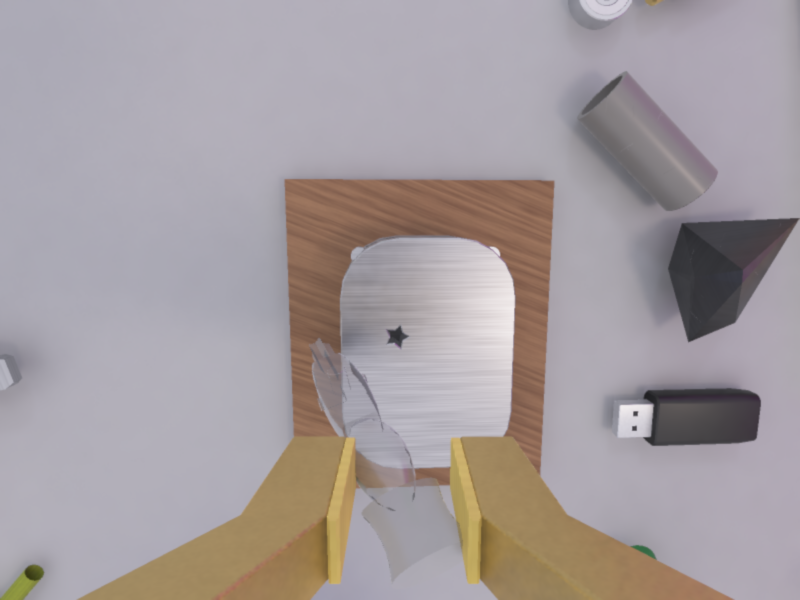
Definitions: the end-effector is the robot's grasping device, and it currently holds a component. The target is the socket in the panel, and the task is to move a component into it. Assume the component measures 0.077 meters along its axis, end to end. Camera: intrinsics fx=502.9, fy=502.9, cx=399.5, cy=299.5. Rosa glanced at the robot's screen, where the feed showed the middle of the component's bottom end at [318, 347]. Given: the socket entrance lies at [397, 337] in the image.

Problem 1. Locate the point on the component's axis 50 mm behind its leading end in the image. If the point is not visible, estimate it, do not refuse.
[375, 452]

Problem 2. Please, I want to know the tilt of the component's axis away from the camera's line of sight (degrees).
27 degrees

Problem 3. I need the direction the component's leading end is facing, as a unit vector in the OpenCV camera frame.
[-0.36, -0.32, 0.87]

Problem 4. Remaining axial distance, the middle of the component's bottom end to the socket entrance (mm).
Unclear when looking along the axis: probably 0 to 5 mm. A look from the side would settle it.

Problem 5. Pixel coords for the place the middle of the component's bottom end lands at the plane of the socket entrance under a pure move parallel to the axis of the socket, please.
[318, 346]

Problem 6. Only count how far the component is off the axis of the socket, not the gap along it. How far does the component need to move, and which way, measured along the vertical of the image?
2.3 mm toward the top

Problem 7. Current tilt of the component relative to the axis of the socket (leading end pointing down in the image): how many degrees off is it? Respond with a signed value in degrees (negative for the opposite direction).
-10

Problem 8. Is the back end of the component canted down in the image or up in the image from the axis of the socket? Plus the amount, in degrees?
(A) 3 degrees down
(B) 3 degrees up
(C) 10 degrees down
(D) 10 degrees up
C

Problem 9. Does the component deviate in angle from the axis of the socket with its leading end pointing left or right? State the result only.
left

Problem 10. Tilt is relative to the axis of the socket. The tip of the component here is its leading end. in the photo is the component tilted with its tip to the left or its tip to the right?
left

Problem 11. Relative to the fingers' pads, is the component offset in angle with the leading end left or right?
left

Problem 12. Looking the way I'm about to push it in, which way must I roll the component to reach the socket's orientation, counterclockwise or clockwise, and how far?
Clockwise, 14°.
